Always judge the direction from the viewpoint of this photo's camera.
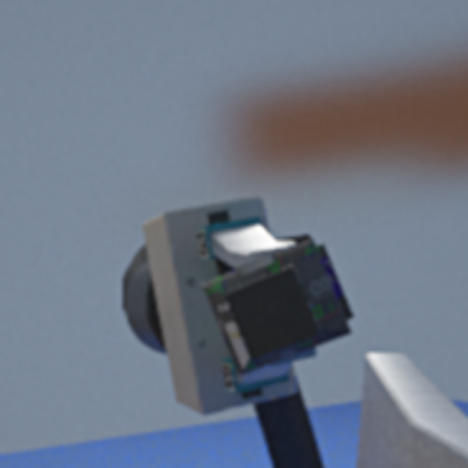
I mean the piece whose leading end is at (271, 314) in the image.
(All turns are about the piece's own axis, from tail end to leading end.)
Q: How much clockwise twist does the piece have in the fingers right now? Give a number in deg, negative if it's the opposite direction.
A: -12
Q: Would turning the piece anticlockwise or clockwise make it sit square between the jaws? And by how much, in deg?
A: Clockwise, 12°
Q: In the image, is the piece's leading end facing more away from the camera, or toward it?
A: Toward
